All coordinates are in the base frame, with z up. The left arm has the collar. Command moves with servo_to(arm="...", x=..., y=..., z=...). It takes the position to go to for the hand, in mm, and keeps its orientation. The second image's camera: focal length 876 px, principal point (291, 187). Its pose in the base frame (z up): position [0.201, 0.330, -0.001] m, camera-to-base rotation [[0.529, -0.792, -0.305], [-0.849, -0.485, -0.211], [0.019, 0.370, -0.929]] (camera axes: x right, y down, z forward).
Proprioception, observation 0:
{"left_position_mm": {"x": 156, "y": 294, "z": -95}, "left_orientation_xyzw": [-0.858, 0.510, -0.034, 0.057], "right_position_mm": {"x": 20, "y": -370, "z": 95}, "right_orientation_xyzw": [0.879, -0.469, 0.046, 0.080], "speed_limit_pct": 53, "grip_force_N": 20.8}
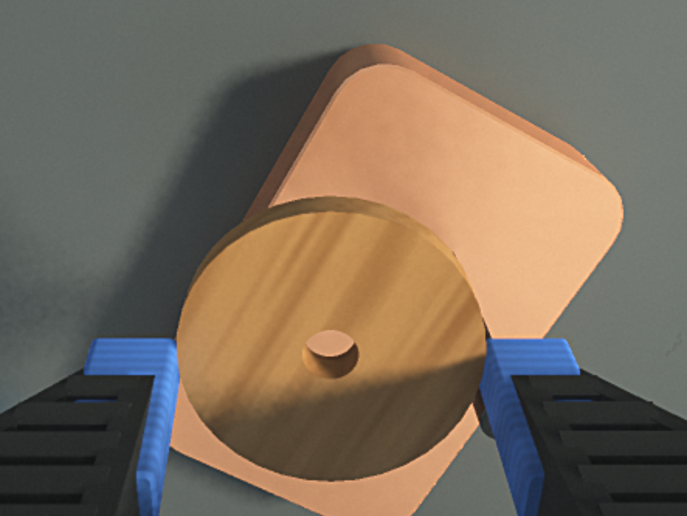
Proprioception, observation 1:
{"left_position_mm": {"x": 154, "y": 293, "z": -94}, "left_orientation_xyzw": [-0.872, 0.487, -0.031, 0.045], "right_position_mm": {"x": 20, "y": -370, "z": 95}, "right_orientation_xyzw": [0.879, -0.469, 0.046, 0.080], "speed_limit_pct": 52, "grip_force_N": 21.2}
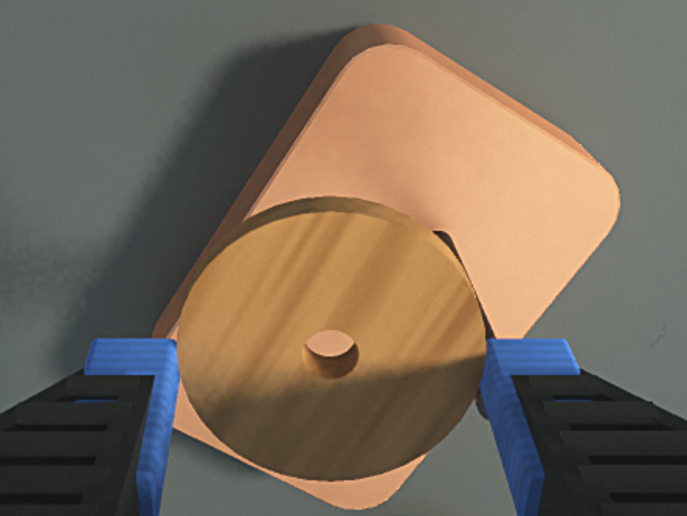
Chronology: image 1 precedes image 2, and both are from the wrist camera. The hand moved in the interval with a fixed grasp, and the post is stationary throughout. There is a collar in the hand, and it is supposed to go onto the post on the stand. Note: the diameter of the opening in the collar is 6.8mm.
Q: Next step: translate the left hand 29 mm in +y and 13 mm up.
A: servo_to(arm="left", x=154, y=322, z=-81)
